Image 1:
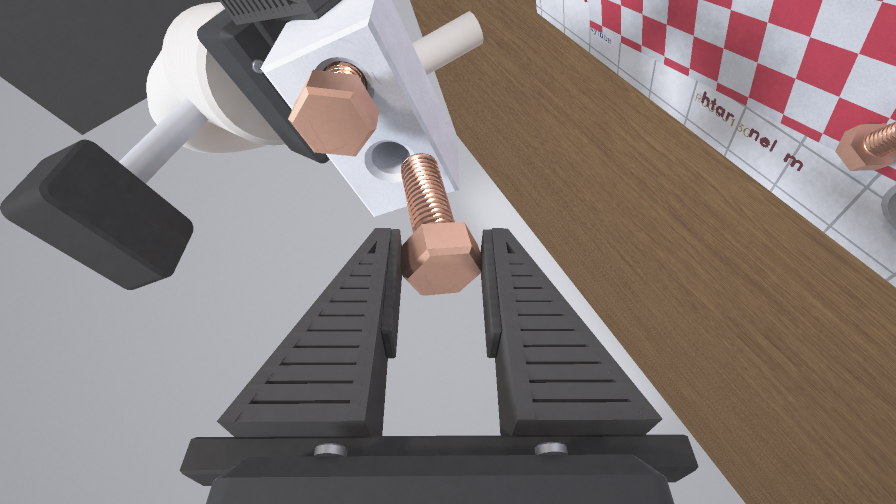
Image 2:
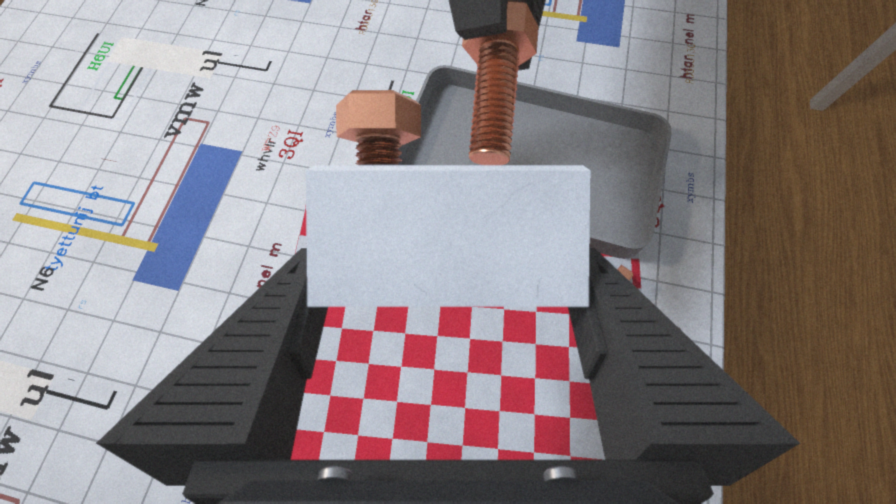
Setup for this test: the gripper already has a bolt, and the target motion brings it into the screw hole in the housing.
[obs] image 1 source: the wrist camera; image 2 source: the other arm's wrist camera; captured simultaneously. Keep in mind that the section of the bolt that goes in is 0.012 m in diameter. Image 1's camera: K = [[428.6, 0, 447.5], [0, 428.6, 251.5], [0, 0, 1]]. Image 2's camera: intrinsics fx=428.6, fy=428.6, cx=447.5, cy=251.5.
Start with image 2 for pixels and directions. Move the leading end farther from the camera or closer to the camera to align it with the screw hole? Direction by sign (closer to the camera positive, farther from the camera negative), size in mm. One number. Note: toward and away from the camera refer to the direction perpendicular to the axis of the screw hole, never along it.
+9.7

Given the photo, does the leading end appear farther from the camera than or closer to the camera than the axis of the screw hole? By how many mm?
9.7 mm farther

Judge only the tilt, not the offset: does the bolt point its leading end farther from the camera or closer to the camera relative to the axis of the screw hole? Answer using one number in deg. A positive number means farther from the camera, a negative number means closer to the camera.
-10

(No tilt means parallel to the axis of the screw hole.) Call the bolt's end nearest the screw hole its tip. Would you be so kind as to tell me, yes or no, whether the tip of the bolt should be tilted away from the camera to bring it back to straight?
Yes

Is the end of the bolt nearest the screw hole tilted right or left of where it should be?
left

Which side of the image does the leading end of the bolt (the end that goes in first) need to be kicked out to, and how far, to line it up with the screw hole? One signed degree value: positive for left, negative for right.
-5°
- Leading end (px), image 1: (419, 167)
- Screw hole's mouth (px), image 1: (390, 162)
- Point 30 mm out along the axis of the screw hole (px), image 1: (382, 229)
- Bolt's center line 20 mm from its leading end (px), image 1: (430, 213)
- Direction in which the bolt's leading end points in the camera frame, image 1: [-0.20, -0.76, 0.62]
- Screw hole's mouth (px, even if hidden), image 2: (486, 175)
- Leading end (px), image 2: (489, 159)
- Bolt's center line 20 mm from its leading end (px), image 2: (495, 91)
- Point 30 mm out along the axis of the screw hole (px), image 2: (487, 56)
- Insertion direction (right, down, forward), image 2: [0.00, 1.00, 0.05]
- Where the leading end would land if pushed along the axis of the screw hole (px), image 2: (489, 180)
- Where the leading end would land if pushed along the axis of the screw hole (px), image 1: (419, 156)

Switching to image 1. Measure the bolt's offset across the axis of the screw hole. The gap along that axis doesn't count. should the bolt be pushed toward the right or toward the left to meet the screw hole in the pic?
toward the left
